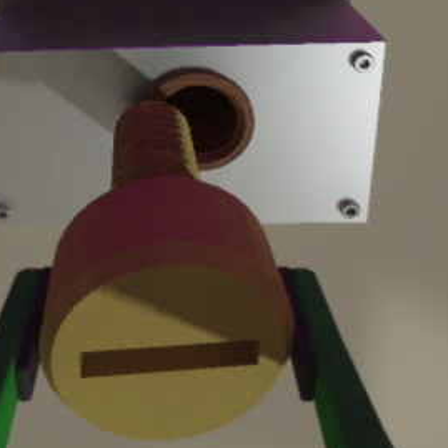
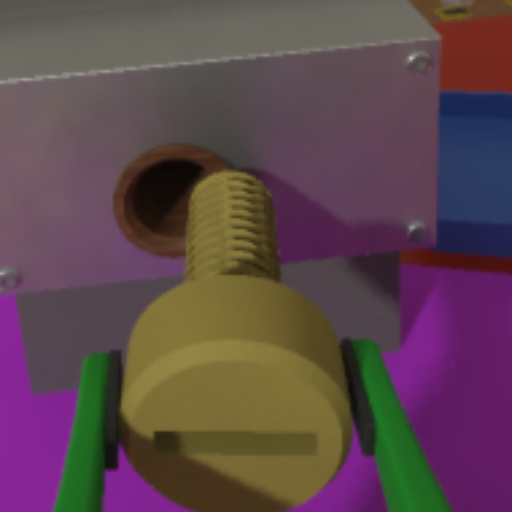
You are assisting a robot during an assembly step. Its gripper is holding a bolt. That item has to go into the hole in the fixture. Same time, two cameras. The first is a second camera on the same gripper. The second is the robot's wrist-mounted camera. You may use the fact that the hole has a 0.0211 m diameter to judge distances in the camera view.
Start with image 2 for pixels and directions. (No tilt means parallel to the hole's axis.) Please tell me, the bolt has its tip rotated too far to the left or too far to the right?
Too far to the right.

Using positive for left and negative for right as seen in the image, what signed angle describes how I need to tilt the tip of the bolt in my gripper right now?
7°

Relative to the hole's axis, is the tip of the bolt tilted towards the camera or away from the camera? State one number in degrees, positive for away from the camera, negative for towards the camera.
-1
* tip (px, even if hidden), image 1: (151, 132)
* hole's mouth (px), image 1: (197, 124)
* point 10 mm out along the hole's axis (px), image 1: (198, 147)
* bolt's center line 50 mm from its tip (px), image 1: (165, 300)
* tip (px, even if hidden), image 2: (231, 205)
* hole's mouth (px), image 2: (177, 204)
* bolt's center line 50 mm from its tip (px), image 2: (234, 391)
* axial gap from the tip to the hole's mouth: 3 mm
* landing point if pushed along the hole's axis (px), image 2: (229, 197)
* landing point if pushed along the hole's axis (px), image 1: (151, 126)

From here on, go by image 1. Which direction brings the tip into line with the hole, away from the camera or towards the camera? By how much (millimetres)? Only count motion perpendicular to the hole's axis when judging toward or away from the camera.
towards, 1 mm

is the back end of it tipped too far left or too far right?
right

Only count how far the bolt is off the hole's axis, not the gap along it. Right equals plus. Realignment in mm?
12 mm

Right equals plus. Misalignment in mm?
-12 mm
